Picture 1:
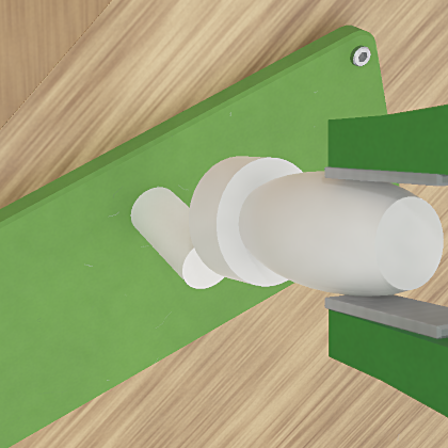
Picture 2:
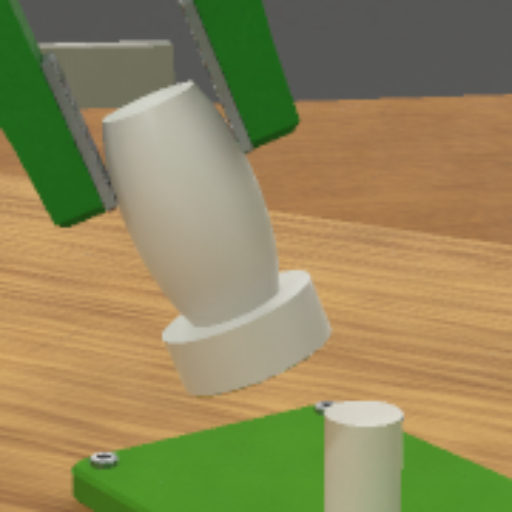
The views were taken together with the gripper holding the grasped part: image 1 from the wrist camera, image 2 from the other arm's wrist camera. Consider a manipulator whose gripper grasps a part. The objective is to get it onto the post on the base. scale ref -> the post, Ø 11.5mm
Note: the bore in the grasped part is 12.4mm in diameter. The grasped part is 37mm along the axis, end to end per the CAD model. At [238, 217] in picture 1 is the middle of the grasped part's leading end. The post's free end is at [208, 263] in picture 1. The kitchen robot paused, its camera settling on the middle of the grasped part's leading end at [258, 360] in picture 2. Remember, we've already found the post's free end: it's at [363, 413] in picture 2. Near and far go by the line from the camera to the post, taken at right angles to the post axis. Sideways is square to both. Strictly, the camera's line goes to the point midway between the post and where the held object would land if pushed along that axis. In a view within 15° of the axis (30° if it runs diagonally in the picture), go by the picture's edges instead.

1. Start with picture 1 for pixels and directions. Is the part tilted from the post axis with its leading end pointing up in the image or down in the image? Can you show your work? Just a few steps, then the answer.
Leading end at [238, 217]
30 mm back along its center line: [368, 237]
If it were straight, that would be at [350, 311]
The difference has a component of 66.7 px up in the image
At about 6.82 px/mm, that's 66.7 / 6.82 = 9.8 mm
Its back end leans asin(9.8 / 30) = 19° that way, so its leading end points down in the image
Answer: Down

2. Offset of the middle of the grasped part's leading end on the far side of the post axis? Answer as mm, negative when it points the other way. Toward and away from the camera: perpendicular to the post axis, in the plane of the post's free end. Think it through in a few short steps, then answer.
Picture 1: leading end at [238, 217], post at [208, 263]
Picture 2: leading end at [258, 360], post at [363, 413]
Let g be the gap along the axis, d the offset away from picture 1's camera, and s the offset downward in picture 1
s ≈ -10.5 mm
In picture 1 it looks -2.1 mm out along the axis: 0.71 g + 0.71 d + 0.03 s = -2.1
In picture 2 it looks 7.0 mm out along the axis: 0.95 g + 0.29 d - 0.16 s = 7.0
Solving: g = 9.2 mm, d = -11.7 mm
Answer: -11.7
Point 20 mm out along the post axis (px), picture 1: [266, 322]
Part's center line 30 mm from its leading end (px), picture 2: [170, 155]
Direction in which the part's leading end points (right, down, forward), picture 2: [0.35, 0.82, 0.45]
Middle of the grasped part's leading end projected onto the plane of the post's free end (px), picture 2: [259, 423]
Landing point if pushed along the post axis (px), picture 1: [212, 194]
